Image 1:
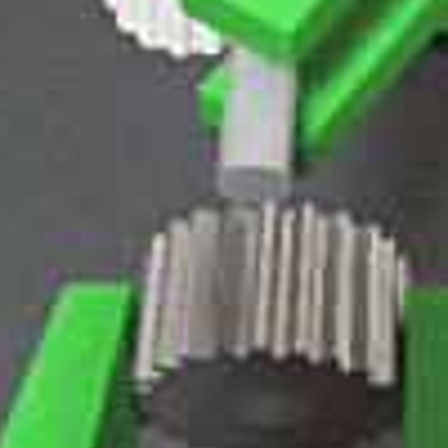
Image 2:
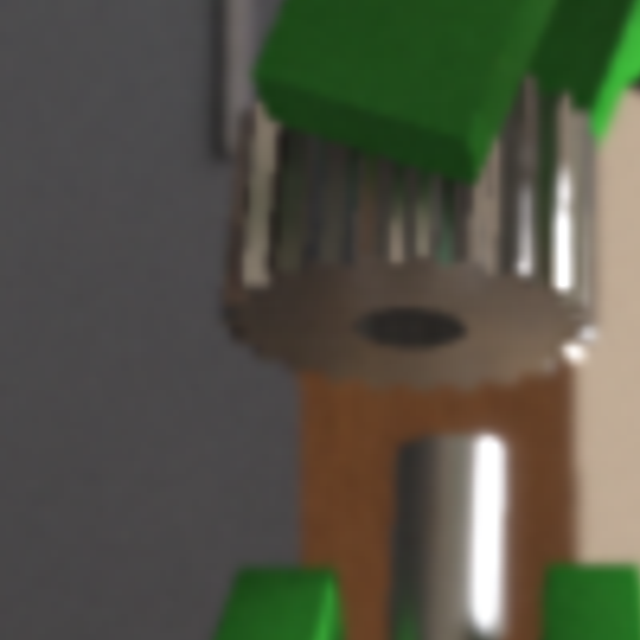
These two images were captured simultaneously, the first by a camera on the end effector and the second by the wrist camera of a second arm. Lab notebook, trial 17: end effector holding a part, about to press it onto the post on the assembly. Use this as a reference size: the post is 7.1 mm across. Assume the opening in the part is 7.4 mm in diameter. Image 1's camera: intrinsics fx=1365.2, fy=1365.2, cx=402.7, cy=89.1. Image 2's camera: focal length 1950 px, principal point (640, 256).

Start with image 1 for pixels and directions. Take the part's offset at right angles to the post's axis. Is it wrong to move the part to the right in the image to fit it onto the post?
Yes
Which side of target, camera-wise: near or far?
Far.
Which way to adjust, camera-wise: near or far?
Near.
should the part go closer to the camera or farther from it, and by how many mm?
closer to the camera, 2.3 mm
